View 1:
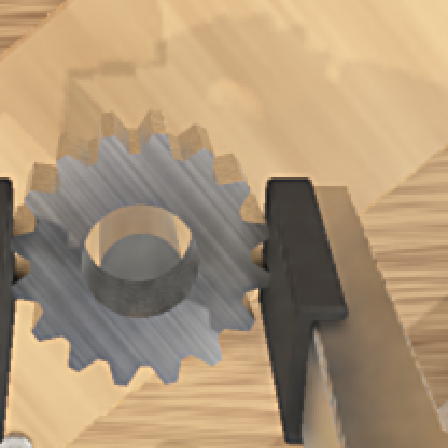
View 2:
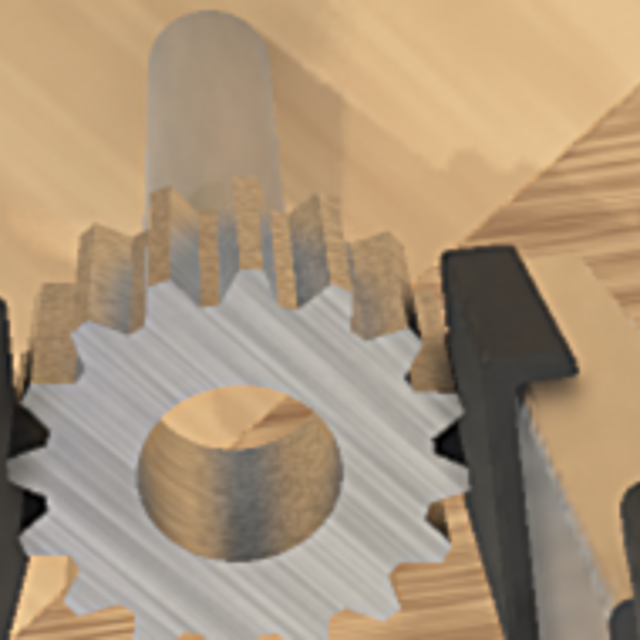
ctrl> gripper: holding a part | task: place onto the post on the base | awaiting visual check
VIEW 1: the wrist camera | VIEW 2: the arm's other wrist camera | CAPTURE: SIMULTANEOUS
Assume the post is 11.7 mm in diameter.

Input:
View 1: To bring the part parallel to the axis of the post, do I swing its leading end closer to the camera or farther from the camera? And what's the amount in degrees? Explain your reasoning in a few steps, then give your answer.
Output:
If it were straight, the part would be seen about 18° from end-on
It's seen about 18° from end-on
Its back end leans 18 - 18 = 0°
Final answer: 0 deg

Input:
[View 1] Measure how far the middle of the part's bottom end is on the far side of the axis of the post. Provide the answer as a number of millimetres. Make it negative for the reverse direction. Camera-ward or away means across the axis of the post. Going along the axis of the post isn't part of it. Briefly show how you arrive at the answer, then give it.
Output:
View 1: leading end at (137, 228), post at (141, 274)
View 2: leading end at (234, 367), post at (217, 293)
Let g be the gap along the axis, d the offset away from view 1's camera, and s the offset to the right in view 1
s ≈ 0.0 mm
In view 1 it looks -6.1 mm out along the axis: 0.34 g + 0.94 d = -6.1
In view 2 it looks 5.6 mm out along the axis: 0.54 g - 0.83 d + 0.14 s = 5.6
Solving: g = 0.3 mm, d = -6.6 mm
Final answer: -6.6
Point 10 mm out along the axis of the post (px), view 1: (144, 301)
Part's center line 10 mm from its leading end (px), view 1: (139, 253)
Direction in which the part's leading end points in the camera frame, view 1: [0.00, -0.14, 0.99]
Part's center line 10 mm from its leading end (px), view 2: (238, 448)
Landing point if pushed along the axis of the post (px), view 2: (234, 365)
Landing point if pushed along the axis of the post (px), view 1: (136, 228)

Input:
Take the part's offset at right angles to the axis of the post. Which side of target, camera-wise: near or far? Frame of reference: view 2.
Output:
Far.
